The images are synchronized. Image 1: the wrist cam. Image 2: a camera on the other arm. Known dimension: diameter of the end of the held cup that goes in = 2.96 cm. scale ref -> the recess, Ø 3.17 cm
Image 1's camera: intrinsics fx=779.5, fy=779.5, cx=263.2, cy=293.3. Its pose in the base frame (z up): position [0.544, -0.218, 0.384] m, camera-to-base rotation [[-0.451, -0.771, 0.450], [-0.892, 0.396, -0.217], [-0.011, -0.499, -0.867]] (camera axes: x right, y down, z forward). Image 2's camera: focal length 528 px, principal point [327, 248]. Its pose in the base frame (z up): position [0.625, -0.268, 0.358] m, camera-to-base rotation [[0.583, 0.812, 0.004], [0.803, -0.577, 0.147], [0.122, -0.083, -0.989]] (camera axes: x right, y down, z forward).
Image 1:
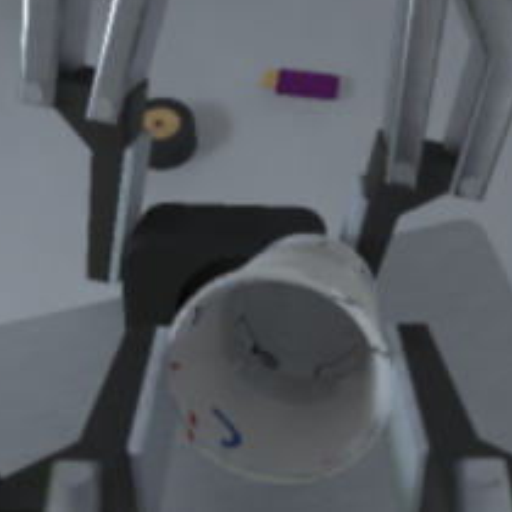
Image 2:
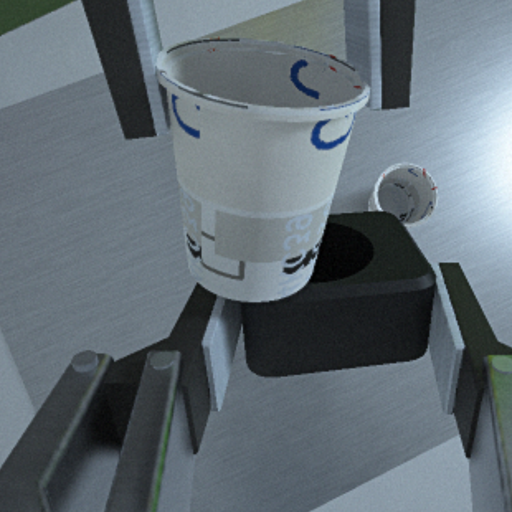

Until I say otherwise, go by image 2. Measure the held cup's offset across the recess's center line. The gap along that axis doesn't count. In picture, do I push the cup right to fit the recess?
Yes
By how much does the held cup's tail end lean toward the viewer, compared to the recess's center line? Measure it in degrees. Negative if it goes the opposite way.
6
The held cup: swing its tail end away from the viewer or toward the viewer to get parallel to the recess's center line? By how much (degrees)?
Away, 6°
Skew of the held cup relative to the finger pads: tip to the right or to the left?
Left
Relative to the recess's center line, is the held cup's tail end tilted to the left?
No
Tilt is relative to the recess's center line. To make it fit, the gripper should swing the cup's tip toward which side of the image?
Right
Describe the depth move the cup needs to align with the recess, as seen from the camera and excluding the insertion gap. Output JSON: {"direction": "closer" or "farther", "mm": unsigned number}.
{"direction": "farther", "mm": 8.8}
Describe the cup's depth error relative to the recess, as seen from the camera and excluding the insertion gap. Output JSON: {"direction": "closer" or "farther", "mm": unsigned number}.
{"direction": "closer", "mm": 8.8}
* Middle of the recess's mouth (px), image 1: [241, 318]
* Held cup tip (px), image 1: [310, 297]
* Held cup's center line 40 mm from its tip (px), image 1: [280, 367]
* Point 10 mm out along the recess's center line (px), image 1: [237, 339]
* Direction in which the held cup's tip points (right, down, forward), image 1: [0.19, -0.31, 0.93]
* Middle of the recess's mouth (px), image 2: [312, 249]
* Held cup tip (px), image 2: [251, 260]
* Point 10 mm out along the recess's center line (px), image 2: [312, 214]
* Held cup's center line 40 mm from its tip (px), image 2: [264, 99]
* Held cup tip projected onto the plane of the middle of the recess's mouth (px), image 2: [252, 270]
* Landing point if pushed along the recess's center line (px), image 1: [310, 292]
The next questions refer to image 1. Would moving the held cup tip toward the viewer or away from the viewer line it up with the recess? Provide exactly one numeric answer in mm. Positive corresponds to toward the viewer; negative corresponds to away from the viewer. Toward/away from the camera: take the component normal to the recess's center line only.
-9.1
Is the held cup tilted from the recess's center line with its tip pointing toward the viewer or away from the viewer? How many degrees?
Away, 6°
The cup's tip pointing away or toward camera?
away
